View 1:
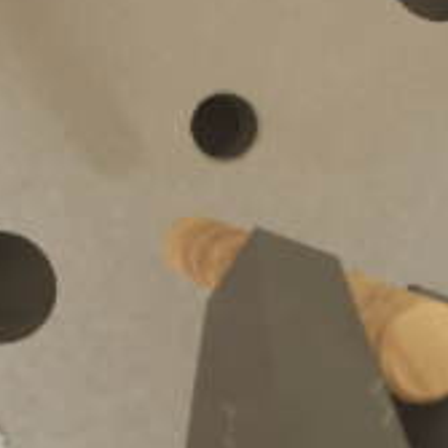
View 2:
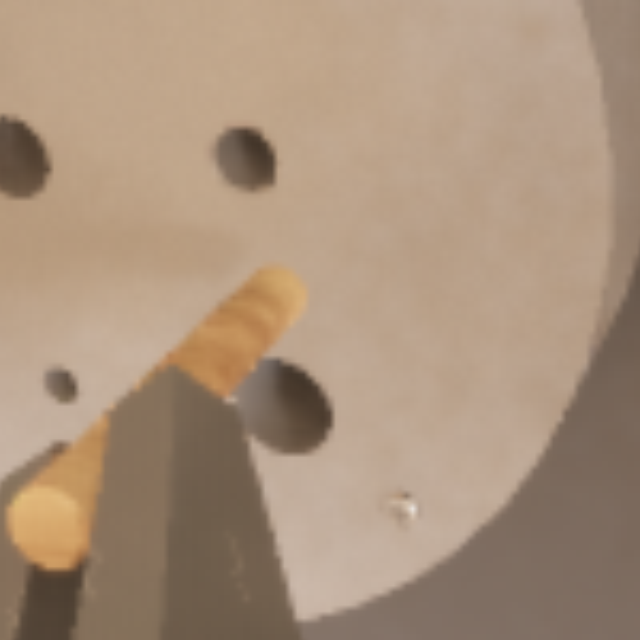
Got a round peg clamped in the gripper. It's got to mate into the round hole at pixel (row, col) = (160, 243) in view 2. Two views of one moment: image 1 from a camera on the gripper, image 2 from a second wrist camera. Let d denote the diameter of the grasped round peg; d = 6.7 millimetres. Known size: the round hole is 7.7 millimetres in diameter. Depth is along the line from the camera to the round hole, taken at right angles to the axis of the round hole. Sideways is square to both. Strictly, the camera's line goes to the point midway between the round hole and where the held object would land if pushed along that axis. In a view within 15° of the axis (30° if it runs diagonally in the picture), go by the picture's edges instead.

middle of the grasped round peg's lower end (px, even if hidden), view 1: (193, 244)
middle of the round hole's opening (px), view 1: (224, 126)
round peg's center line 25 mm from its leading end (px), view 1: (269, 280)
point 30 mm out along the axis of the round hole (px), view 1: (261, 130)
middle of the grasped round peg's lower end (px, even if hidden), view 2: (277, 293)
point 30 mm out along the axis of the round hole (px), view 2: (112, 270)
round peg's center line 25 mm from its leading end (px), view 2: (197, 375)
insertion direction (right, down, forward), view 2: [0.48, -0.40, 0.78]
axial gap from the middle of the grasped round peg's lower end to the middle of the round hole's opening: 11 mm
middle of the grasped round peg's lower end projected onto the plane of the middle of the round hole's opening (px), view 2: (316, 252)
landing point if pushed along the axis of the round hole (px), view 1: (185, 235)
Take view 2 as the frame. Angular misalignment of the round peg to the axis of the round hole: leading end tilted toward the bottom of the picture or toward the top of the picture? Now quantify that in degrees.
down, 1 deg
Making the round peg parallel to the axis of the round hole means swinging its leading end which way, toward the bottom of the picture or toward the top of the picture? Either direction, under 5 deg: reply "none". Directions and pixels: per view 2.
none
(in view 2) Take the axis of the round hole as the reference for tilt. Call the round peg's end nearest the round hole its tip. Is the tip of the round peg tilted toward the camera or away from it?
away
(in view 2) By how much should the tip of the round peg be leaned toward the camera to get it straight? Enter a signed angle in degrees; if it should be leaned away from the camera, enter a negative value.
11°
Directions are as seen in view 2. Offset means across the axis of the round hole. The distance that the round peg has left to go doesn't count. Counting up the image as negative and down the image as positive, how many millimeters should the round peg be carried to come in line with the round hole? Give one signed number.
-13 mm
